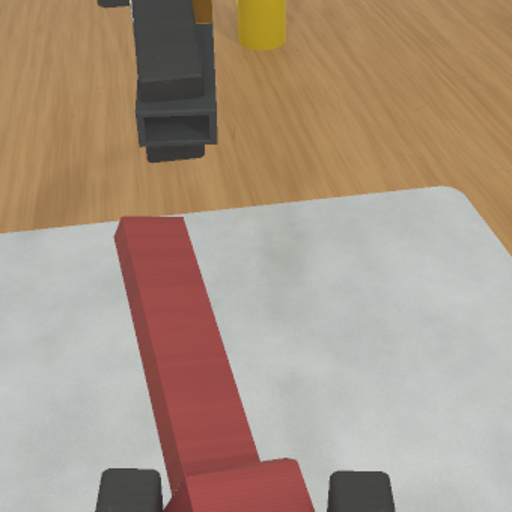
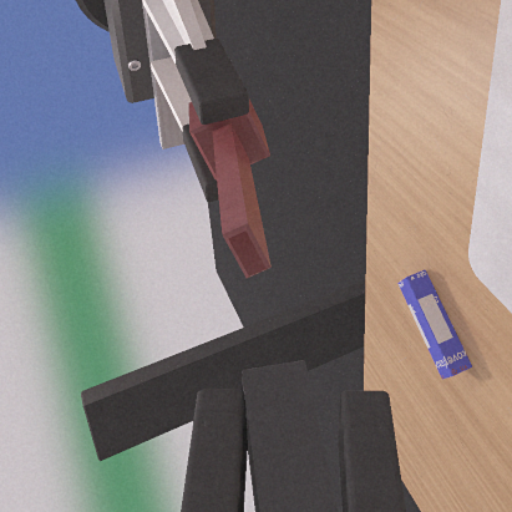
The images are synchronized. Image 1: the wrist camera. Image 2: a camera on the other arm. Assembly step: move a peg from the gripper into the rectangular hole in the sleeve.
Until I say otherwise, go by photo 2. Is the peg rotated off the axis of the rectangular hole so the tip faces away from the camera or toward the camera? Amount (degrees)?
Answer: toward, 14.1°

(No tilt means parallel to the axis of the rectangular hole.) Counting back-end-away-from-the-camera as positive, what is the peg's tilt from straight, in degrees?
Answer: 14.1 degrees

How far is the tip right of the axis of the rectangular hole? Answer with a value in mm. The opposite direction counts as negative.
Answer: -0.7

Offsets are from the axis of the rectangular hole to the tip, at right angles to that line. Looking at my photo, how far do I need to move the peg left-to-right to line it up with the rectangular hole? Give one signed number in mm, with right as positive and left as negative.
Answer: +0.7 mm

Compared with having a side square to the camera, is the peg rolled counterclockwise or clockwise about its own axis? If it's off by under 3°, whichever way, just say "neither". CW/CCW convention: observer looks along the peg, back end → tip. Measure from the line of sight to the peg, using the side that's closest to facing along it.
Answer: clockwise

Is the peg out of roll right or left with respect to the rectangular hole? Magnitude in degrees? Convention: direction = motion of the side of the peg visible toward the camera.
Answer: left, 20.9°

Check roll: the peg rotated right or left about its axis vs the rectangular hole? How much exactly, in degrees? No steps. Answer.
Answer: left, 20.9°

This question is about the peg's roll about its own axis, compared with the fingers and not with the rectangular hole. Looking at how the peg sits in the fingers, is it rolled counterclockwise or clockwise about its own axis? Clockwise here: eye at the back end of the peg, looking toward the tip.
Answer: clockwise

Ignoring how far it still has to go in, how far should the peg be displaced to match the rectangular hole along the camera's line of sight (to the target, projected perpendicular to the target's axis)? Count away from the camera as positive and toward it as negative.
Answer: +5.7 mm

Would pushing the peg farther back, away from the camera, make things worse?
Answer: No
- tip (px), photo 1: [147, 223]
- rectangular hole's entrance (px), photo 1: [177, 129]
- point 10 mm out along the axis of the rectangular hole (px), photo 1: [176, 161]
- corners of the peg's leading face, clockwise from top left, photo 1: [124, 216], [176, 216], [170, 230], [118, 230]
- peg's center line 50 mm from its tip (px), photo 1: [216, 475]
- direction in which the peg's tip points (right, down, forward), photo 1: [-0.28, -0.63, 0.72]
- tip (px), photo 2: [247, 253]
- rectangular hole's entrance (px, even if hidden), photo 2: [273, 391]
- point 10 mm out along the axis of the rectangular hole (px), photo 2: [265, 342]
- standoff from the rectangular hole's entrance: 27.9 mm
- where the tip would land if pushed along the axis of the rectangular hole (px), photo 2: [267, 375]
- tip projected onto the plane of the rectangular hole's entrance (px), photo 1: [152, 126]
